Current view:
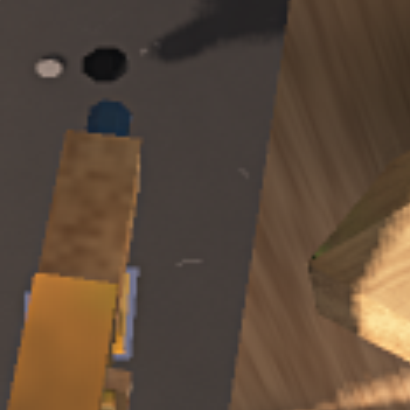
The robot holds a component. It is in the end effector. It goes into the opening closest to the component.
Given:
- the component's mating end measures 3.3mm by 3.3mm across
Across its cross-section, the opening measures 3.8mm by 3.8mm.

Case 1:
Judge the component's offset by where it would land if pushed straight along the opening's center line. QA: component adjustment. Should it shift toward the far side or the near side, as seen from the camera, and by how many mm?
Near side, 1.3 mm

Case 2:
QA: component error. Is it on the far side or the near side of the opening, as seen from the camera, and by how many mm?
Far side, 1.3 mm

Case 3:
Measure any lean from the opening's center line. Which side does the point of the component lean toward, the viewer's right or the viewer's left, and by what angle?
The viewer's right, 12°

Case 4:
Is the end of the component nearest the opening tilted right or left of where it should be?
right

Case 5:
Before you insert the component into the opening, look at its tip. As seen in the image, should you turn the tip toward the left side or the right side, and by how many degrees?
The left side, 12 degrees
